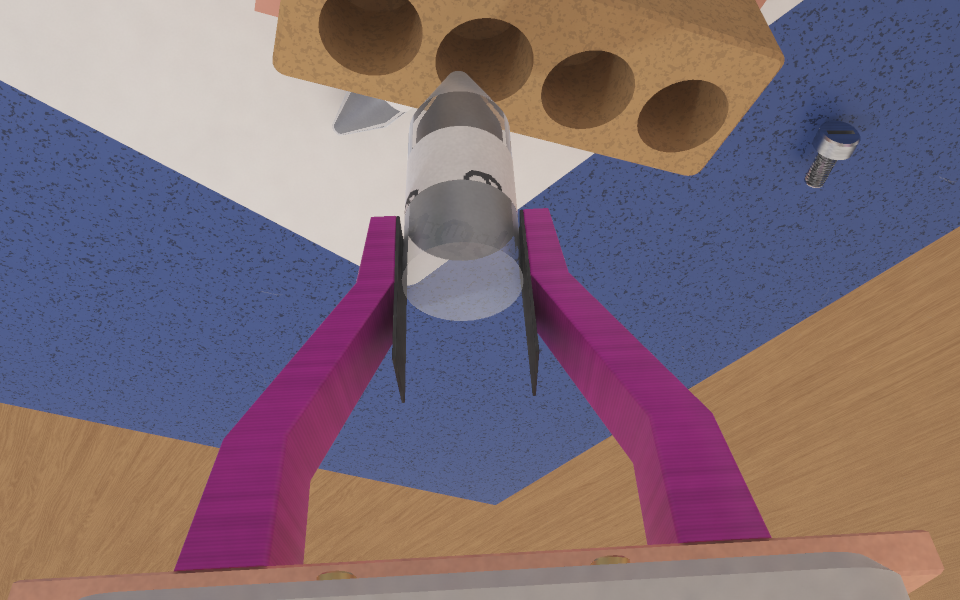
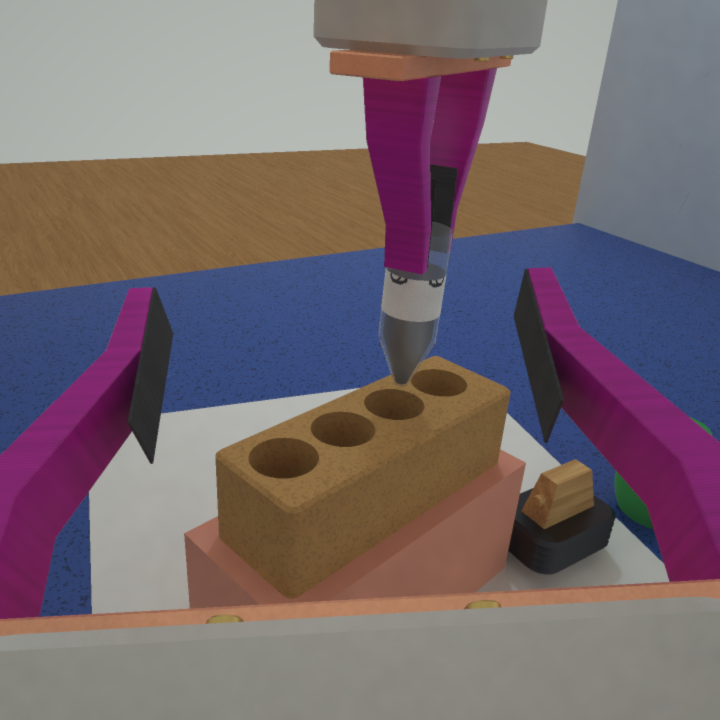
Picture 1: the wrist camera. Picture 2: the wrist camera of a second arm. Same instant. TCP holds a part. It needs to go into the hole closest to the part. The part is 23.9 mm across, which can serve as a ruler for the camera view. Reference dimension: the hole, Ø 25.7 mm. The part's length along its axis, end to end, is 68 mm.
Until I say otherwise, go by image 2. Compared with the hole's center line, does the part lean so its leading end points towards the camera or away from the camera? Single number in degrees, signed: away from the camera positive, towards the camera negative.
0
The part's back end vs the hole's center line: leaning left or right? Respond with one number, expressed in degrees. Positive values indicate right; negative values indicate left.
2
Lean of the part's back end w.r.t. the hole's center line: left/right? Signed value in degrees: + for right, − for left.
2
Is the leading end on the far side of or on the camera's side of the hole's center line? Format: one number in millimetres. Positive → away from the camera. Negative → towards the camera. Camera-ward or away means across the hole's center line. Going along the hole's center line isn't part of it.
6.8
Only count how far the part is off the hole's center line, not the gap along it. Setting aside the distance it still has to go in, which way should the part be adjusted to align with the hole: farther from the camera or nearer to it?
Nearer
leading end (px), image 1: [458, 81]
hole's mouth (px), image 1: [484, 63]
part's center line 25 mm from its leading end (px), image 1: [459, 143]
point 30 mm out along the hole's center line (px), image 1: [491, 138]
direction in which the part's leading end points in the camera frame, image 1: [-0.03, -0.78, 0.63]
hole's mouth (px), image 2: [394, 403]
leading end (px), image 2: [400, 383]
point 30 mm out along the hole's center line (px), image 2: [400, 339]
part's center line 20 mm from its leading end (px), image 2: [406, 340]
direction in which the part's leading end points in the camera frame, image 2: [-0.09, 0.89, 0.45]
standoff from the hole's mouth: 6.6 mm
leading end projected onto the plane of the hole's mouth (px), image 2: [399, 396]
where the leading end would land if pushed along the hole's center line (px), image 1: [457, 65]
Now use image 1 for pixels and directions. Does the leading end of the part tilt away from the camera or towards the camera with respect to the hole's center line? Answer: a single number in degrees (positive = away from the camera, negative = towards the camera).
2
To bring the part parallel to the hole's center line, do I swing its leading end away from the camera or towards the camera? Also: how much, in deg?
towards, 2°
